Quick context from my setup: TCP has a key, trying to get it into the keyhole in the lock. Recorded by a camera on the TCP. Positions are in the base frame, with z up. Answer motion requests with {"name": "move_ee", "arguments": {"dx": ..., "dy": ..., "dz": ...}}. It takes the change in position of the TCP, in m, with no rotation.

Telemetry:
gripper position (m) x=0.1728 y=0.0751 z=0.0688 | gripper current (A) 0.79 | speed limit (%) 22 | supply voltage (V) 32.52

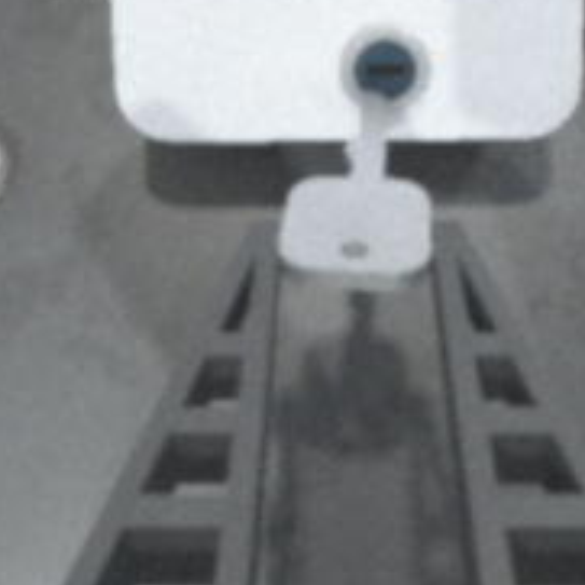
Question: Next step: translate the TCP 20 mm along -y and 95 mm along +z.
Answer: {"name": "move_ee", "arguments": {"dx": 0.0000, "dy": -0.0200, "dz": 0.0950}}
